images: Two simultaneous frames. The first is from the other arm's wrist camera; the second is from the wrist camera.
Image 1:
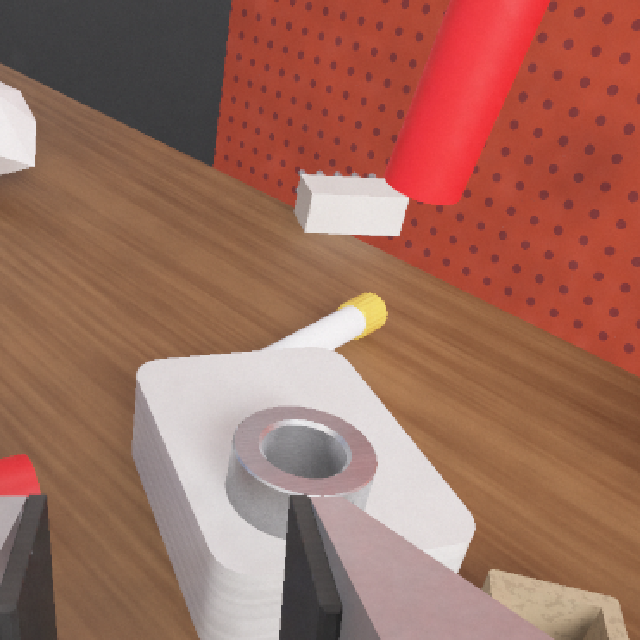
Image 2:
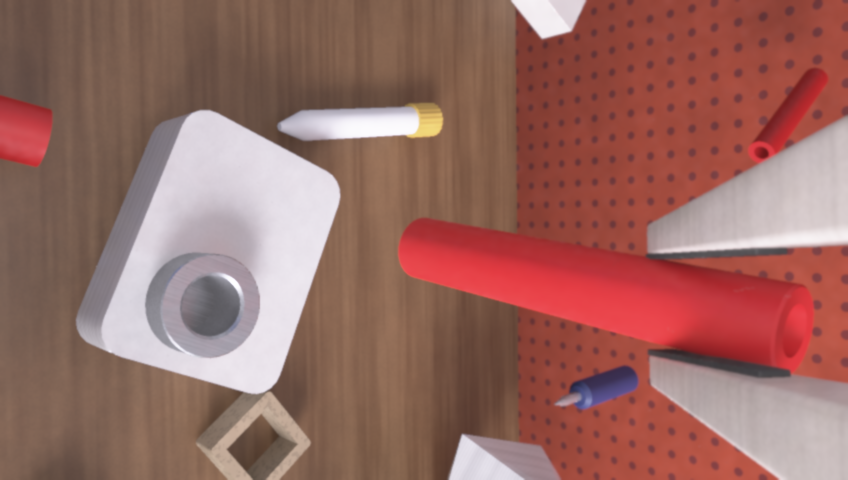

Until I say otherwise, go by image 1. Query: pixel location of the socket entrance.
(304, 447)
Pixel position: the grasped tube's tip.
(421, 186)
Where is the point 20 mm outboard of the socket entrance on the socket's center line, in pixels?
(324, 363)
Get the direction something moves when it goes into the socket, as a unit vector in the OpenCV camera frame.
[-0.08, 0.81, 0.59]
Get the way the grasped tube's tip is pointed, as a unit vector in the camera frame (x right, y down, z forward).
[-0.18, 0.74, 0.64]
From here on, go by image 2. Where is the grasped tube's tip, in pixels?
(421, 247)
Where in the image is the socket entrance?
(213, 306)
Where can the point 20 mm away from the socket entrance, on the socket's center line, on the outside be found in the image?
(246, 312)
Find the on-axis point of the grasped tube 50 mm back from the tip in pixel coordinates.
(573, 281)
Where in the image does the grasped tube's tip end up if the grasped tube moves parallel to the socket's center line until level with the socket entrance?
(337, 244)
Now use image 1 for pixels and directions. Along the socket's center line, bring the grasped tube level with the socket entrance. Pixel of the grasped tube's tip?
(376, 353)
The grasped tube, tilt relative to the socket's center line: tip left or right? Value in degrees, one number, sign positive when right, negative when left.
-7
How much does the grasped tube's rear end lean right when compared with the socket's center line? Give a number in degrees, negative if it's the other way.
+7
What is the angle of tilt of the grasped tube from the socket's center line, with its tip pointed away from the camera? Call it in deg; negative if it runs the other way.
+3
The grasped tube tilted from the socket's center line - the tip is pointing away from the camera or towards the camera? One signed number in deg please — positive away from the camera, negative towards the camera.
+3
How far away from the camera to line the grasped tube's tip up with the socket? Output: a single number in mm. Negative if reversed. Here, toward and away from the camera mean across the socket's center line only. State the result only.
-42.6
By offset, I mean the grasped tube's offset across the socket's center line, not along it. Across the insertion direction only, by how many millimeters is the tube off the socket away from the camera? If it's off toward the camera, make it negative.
+42.6 mm
